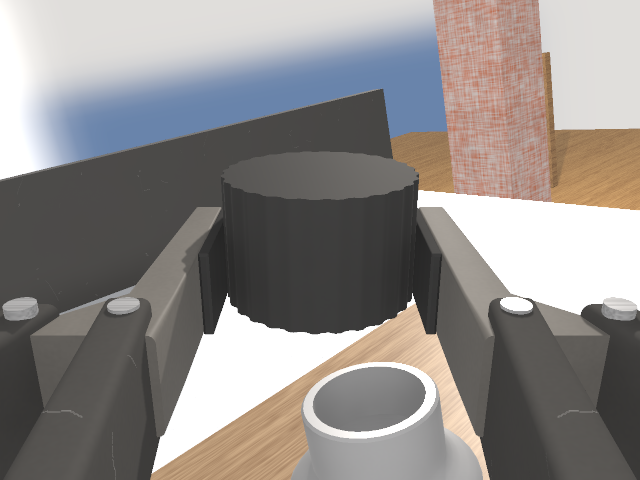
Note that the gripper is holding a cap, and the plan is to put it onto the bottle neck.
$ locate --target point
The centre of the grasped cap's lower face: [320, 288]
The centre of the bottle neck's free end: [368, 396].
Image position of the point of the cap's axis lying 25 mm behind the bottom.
[320, 186]

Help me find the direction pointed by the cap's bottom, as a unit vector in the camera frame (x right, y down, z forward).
[0.00, 0.94, 0.35]

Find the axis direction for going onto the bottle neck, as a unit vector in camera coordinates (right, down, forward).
[0.18, 0.94, 0.29]

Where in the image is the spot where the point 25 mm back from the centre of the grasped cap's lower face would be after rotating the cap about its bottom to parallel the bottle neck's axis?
[300, 186]

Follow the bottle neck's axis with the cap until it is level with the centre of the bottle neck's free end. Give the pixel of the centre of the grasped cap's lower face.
[345, 419]

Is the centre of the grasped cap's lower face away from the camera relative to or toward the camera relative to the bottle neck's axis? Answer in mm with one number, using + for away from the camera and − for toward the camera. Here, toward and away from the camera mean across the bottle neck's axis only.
-9

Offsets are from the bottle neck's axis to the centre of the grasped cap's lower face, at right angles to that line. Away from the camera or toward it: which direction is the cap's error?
Toward the camera.

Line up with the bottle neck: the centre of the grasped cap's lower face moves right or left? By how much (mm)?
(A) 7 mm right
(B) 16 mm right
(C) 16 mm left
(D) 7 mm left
A

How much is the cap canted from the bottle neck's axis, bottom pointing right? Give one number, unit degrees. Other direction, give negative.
-10

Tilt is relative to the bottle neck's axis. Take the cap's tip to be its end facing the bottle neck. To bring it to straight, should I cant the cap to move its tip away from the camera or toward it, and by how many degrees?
Tip toward the camera, 4°

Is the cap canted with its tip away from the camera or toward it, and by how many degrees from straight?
Tip away from the camera, 4°

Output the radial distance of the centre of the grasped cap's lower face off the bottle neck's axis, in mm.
11 mm
